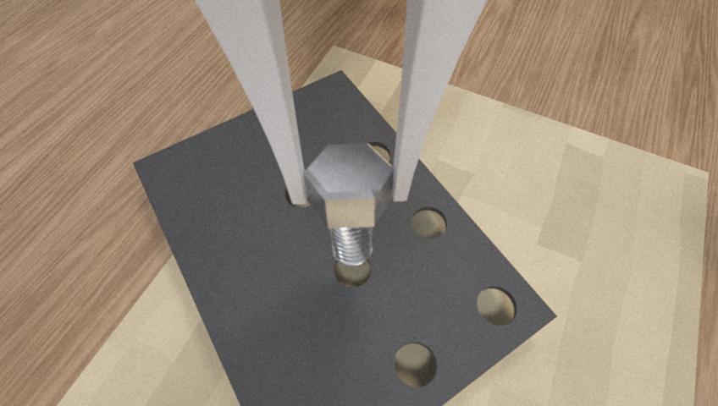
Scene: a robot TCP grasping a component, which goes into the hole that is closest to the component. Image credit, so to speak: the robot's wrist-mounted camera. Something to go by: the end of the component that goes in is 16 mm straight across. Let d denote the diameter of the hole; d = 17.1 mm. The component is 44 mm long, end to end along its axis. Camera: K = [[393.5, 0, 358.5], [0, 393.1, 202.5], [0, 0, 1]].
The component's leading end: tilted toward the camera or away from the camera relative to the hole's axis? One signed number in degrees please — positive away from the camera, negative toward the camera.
-13.4
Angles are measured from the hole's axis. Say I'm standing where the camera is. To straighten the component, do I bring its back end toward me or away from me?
Toward
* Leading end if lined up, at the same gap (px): (352, 246)
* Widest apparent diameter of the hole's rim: 38 px
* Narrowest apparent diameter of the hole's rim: 36 px
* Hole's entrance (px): (352, 269)
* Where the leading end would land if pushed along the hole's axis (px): (352, 272)
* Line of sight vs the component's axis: 35.7°
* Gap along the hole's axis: 25.9 mm
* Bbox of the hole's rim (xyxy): [333, 251, 371, 287]
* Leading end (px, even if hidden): (352, 250)
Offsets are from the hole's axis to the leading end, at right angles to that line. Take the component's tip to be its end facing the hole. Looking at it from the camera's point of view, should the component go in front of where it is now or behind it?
behind
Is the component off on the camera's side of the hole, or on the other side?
the camera's side
